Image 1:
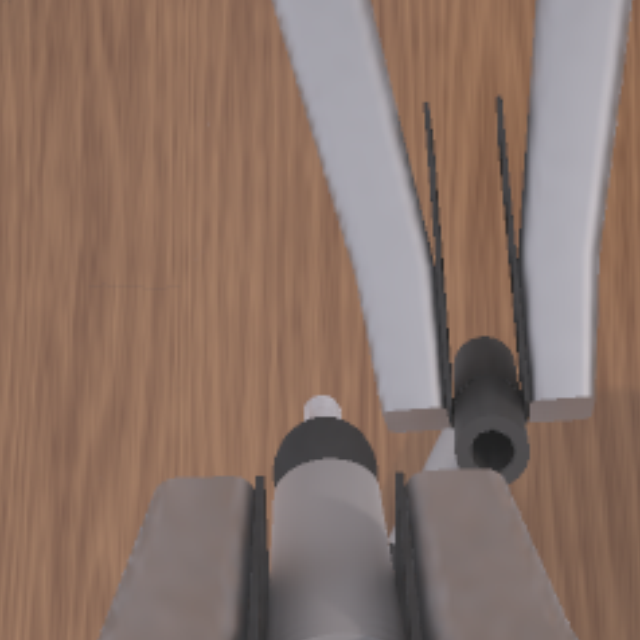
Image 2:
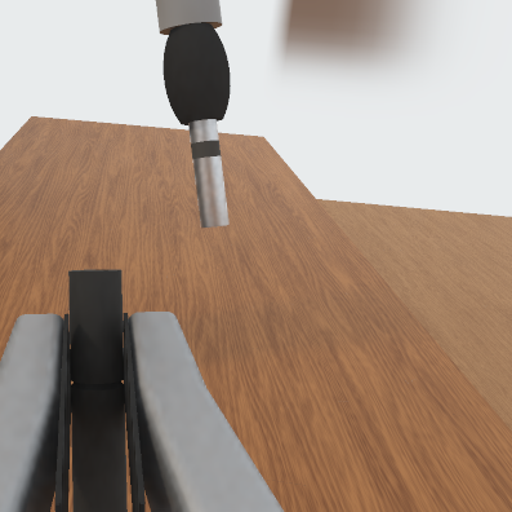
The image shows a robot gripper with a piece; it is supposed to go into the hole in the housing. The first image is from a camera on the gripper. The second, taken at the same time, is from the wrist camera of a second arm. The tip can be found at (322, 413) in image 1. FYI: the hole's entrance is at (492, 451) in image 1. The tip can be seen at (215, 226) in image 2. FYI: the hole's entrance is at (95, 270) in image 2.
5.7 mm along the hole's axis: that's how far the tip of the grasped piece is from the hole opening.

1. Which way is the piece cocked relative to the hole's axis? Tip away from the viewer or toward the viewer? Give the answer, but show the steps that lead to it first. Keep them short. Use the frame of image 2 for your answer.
If it were straight, the piece would be seen about 91° from end-on
It's seen about 89° from end-on
Its back end leans 91 - 89 = 2° toward the viewer, so its tip points away from the viewer
Answer: Away
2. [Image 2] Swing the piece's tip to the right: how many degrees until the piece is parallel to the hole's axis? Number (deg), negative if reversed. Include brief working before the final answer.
Tip at (215, 226)
20 mm back along its center line: (197, 78)
If it were straight, that would be at (210, 78)
The difference has a component of 13.6 px to the left
At about 7.47 px/mm, that's 13.6 / 7.47 = 1.8 mm
Its back end leans asin(1.8 / 20) = 5° that way, so its tip points to the right
Answer: -5
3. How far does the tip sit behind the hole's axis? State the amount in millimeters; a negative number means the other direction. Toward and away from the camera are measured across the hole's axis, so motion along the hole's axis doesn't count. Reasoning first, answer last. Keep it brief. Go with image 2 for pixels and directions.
Image 2: tip at (215, 226), hole at (95, 270)
Image 1: tip at (322, 413), hole at (492, 451)
Let g be the gap along the axis, d the offset away from image 2's camera, and s the offset to the right in image 2
s ≈ 16.6 mm
In image 2 it looks 5.5 mm out along the axis: 1.0 g + 0.03 d = 5.5
In image 1 it looks -5.0 mm out along the axis: 0.3 g + 0.95 d - 0.08 s = -5.0
Solving: g = 5.7 mm, d = -5.7 mm
Answer: -5.7
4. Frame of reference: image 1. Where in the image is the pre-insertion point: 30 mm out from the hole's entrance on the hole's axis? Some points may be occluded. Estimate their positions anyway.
(502, 561)
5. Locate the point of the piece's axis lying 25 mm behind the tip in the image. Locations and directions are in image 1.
(326, 487)
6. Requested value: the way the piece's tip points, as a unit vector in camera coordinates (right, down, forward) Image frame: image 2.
[0.11, 0.99, -0.05]
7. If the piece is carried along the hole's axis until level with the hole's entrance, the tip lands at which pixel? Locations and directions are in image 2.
(216, 269)
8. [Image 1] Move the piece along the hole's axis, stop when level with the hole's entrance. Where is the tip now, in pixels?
(326, 398)
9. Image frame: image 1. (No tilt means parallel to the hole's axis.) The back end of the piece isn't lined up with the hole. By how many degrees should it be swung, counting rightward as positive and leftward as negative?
-5°
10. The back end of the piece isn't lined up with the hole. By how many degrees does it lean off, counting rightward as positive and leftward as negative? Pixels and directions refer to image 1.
+5°
